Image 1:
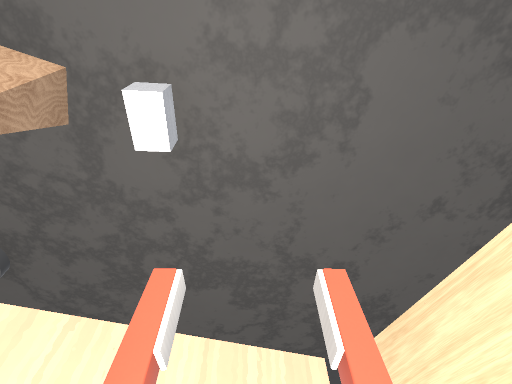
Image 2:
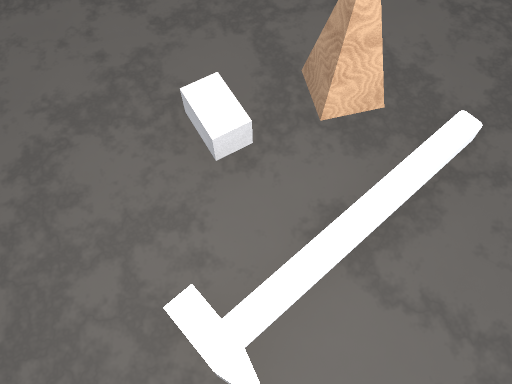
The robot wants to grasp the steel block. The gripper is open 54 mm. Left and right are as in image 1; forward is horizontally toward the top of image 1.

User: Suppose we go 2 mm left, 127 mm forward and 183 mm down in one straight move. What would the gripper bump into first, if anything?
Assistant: Nothing
